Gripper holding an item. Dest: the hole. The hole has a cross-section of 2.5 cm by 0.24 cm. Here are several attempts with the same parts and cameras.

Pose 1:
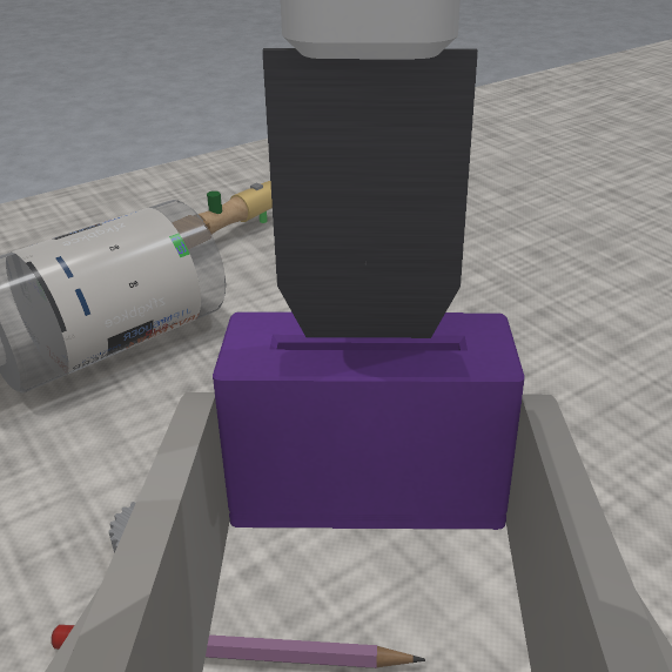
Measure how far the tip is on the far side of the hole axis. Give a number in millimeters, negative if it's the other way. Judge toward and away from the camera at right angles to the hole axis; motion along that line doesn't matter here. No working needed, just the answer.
0.0

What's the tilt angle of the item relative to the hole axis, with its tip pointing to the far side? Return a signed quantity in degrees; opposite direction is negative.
0

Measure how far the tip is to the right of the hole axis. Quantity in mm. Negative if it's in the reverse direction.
0.0
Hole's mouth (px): [368, 342]
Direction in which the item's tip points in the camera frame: [0.00, 0.85, 0.52]

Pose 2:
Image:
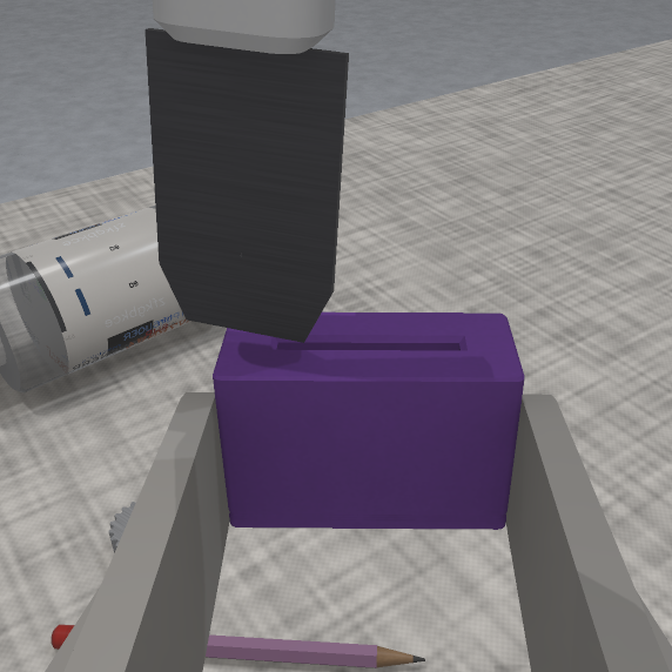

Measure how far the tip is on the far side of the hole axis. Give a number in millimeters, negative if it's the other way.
1.7

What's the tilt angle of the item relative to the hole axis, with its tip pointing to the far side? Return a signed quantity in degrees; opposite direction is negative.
-1

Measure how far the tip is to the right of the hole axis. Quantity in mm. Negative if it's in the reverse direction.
-16.6
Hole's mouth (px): [368, 342]
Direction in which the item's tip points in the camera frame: [-0.07, 0.86, 0.50]

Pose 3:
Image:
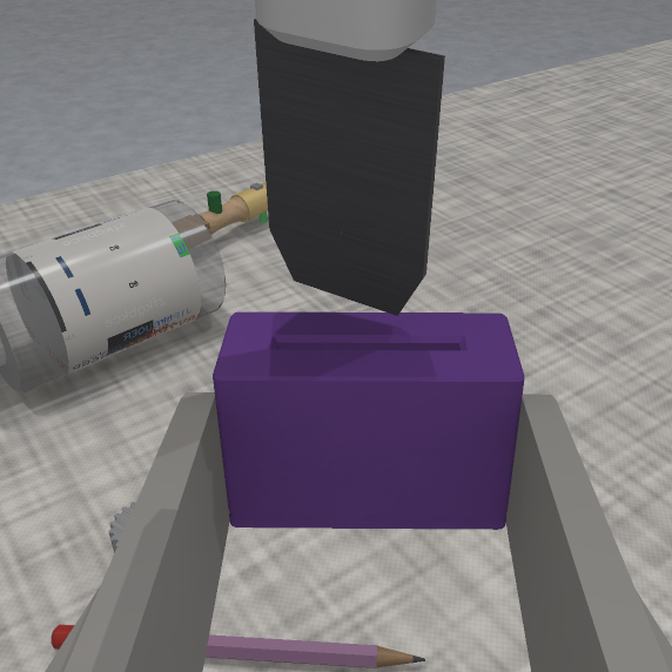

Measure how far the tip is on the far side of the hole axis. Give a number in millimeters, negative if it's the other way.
8.5

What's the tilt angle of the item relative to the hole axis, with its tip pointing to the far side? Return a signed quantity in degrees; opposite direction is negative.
10

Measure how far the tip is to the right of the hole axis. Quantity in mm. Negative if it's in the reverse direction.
-3.2
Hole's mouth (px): [368, 342]
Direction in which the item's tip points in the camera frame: [-0.01, 0.75, 0.66]

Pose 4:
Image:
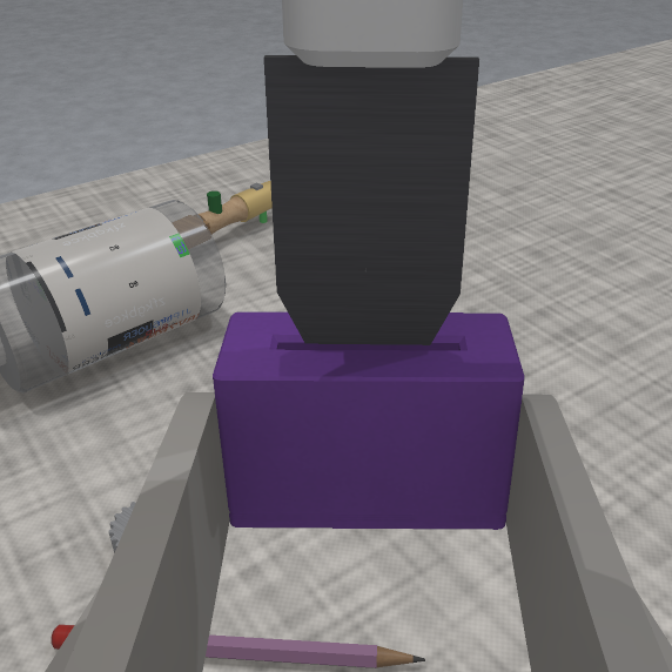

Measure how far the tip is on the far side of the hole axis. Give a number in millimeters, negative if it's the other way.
-0.6

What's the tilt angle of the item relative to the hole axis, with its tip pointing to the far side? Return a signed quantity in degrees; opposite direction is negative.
0

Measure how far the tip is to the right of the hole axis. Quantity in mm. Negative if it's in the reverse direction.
-0.1
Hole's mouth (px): [368, 342]
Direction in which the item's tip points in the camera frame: [-0.01, 0.85, 0.52]

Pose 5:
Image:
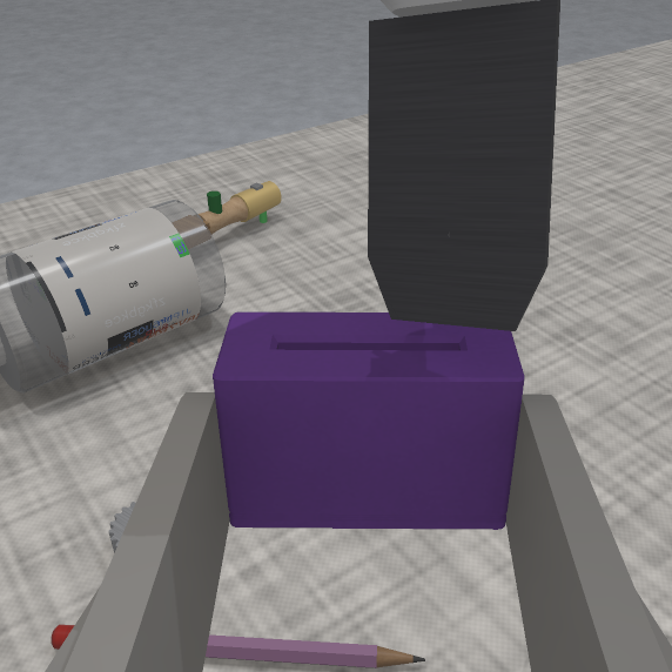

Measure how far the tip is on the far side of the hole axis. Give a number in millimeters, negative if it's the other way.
-4.9

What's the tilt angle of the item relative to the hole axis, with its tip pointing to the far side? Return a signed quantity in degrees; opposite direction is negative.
-21

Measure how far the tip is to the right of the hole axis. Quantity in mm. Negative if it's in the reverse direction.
10.7
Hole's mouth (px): [368, 342]
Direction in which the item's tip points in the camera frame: [0.00, 0.98, 0.19]

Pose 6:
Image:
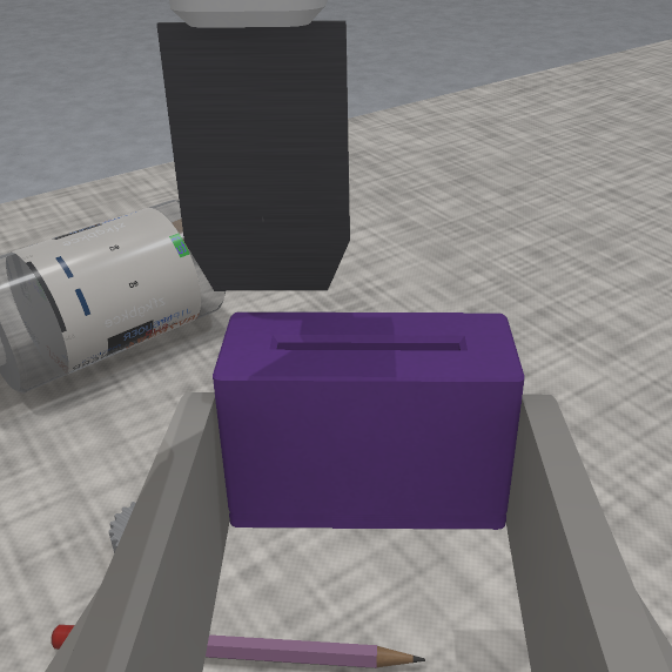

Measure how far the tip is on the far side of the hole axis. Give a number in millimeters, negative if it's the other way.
13.4

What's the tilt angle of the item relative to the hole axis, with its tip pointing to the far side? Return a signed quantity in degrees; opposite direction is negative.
-3

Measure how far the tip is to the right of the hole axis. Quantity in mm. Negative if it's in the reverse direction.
-13.6
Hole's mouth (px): [368, 342]
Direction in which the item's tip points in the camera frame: [0.01, 0.88, 0.48]

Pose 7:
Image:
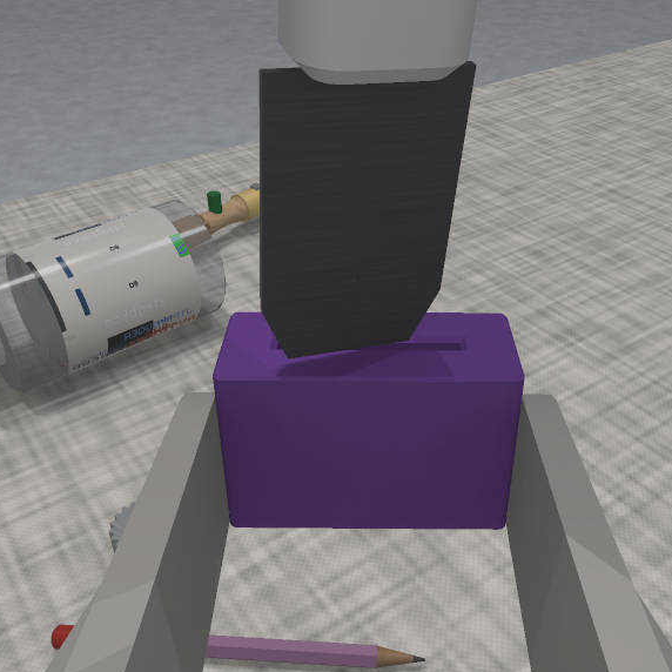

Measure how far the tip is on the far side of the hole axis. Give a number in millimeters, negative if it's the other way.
-2.6

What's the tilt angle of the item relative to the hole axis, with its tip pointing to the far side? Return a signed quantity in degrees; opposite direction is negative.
5

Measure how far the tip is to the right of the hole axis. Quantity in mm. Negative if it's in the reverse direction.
-2.6
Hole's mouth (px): [368, 342]
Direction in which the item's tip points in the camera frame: [-0.07, 0.80, 0.60]

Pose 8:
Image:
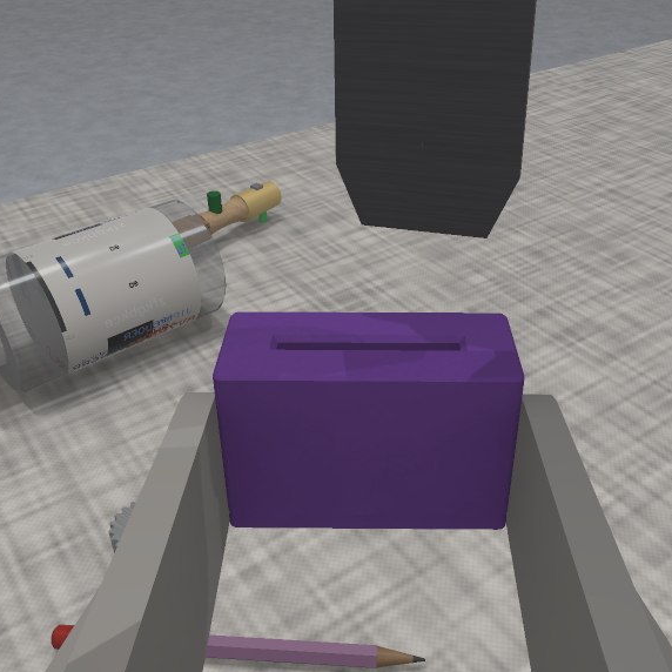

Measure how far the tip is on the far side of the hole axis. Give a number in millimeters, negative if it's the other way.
4.6

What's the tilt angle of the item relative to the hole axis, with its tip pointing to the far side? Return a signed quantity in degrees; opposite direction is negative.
-5

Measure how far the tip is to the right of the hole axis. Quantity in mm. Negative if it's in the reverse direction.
6.9
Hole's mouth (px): [368, 342]
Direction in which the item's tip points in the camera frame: [0.00, 0.89, 0.45]
